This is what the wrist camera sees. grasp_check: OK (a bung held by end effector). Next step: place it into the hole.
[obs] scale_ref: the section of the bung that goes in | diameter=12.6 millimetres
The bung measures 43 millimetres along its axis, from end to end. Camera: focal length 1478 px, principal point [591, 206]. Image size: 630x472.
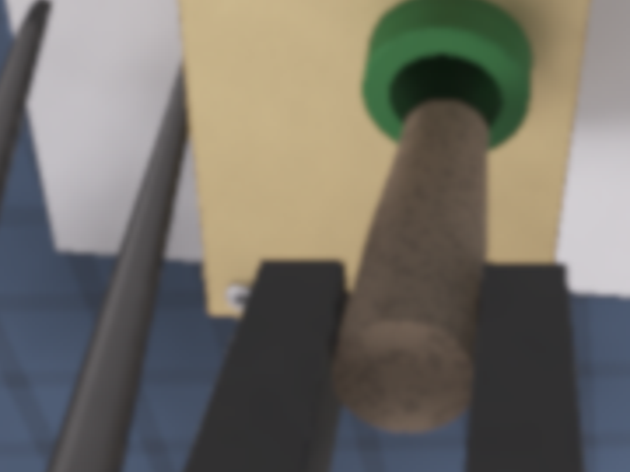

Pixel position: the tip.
[446, 137]

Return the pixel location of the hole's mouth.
[445, 98]

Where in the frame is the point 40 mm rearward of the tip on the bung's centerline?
[407, 358]

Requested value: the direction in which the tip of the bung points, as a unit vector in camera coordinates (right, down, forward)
[0.01, -0.55, 0.83]

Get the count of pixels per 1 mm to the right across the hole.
8.7

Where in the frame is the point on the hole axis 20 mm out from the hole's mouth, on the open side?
[430, 219]

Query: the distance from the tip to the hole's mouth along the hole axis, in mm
3 mm

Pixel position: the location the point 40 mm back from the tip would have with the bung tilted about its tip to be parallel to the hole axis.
[413, 411]

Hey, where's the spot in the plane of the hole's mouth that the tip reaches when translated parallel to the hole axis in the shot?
[447, 123]

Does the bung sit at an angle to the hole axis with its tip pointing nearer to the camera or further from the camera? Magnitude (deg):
further, 10.1°

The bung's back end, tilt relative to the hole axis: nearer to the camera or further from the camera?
nearer

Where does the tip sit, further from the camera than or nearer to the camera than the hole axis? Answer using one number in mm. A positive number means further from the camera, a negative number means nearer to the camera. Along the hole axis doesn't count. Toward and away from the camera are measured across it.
4

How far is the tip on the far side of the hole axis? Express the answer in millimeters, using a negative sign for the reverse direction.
4

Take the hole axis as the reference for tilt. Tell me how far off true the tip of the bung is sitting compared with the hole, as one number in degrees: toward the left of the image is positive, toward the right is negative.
-1.7°

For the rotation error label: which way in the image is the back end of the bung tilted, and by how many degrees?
Left, 1.7°
